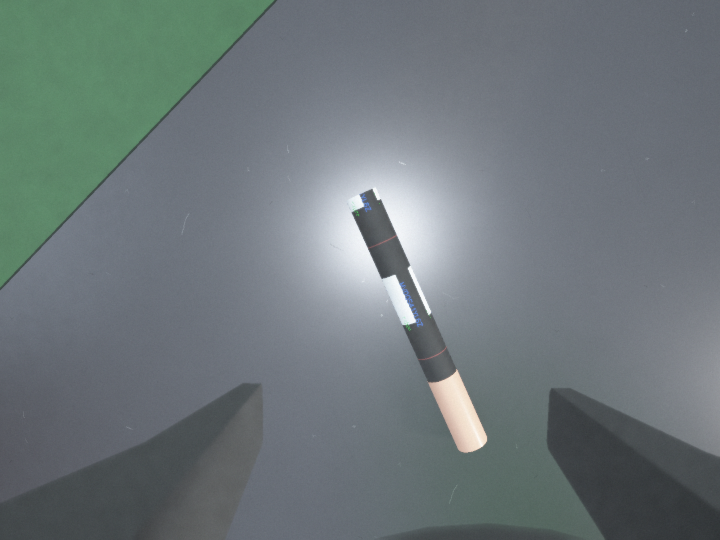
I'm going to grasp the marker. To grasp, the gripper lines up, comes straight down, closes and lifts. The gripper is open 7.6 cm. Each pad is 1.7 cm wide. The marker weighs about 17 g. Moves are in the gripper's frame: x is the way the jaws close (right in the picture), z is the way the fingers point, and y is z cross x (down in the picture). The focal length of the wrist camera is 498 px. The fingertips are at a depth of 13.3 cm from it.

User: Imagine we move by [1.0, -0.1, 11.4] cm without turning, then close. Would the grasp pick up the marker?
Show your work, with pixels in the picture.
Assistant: Open fingertips: [332, 317] and [486, 319]
Their height above the table: 1.4 cm
Way in: clear.
The fingers overlap it by 0.3 cm from their tips.
They meet a corner or a slope.
That's too steep for friction to hold.
Answer: No.
